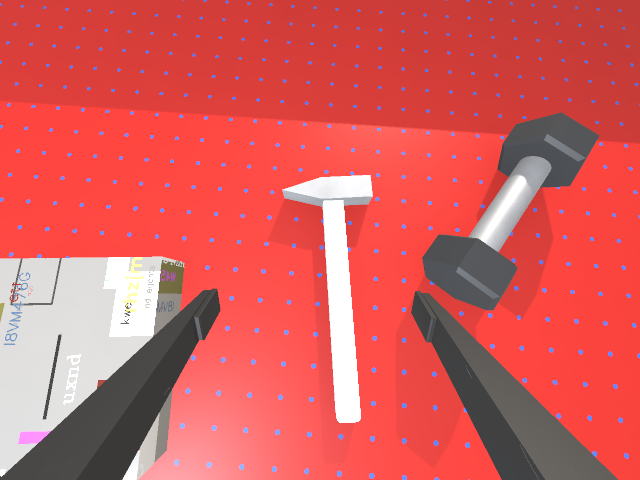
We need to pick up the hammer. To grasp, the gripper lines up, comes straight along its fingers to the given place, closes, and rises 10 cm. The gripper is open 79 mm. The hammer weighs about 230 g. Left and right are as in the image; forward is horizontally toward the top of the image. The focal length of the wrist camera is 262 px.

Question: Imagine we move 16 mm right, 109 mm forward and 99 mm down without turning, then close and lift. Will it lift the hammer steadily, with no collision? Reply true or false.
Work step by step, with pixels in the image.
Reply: Open fingertips: (289, 169) and (380, 170)
Their height above the table: 26 mm
Way in: clear.
Between the pads: nothing. They close 3 mm short of it.
Answer: false
